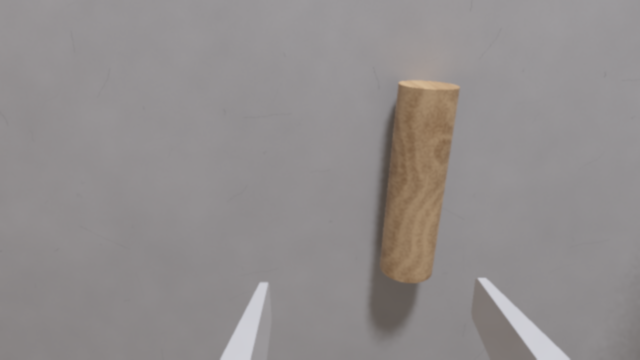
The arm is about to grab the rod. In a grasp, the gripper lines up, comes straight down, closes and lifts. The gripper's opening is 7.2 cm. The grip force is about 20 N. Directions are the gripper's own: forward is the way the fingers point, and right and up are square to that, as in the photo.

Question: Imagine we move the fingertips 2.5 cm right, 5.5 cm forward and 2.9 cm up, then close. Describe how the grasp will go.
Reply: It's held firmly, and lifts cleanly.

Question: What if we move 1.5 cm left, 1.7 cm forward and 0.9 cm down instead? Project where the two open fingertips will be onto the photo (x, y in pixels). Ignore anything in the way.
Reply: (238, 294) and (418, 290)

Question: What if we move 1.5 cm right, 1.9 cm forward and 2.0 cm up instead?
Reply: (312, 225) and (501, 221)

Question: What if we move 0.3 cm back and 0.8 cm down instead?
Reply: (270, 322) and (473, 318)

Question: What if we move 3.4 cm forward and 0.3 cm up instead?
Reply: (278, 245) and (446, 241)

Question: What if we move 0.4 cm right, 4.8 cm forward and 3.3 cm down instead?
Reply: (292, 297) and (440, 294)

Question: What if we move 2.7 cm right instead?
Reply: (347, 298) and (550, 294)
